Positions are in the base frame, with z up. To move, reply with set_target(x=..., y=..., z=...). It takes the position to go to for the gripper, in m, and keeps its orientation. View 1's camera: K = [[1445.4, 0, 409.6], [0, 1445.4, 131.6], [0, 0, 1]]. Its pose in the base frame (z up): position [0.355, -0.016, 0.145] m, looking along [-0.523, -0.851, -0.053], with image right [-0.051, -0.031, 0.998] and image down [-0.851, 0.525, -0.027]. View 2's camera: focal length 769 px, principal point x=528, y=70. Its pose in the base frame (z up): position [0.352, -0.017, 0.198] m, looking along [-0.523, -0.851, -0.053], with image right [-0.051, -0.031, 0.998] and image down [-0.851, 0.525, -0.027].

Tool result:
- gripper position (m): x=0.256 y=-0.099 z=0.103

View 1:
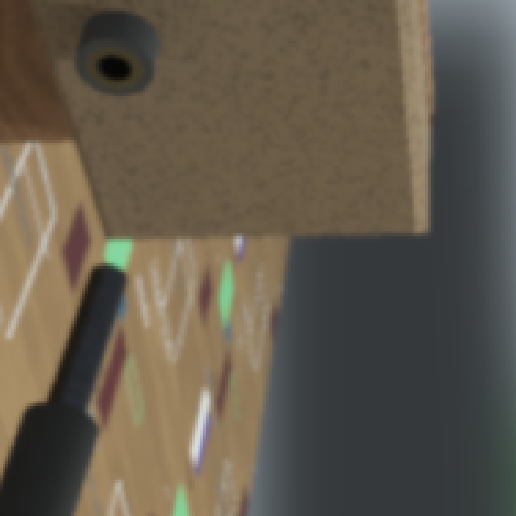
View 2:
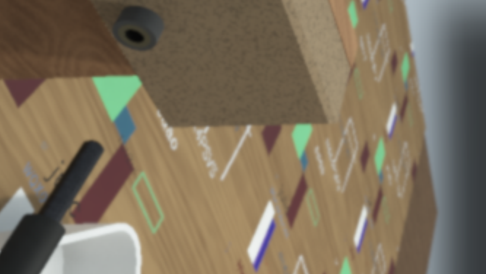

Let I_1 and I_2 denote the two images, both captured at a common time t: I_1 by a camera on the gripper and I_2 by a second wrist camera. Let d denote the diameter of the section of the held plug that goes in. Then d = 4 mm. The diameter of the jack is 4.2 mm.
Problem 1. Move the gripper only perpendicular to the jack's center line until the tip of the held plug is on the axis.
set_target(x=0.255, y=-0.099, z=0.098)
